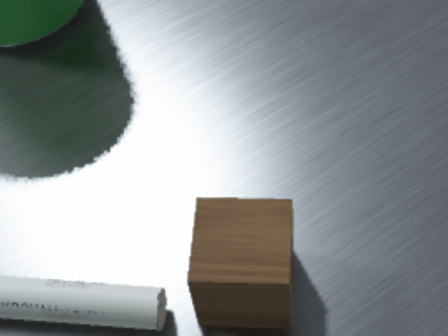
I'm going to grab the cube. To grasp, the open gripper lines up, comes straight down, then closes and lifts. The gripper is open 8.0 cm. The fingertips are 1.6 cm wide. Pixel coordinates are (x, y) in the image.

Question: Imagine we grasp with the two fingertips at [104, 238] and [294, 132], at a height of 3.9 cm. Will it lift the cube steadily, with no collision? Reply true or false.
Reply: false
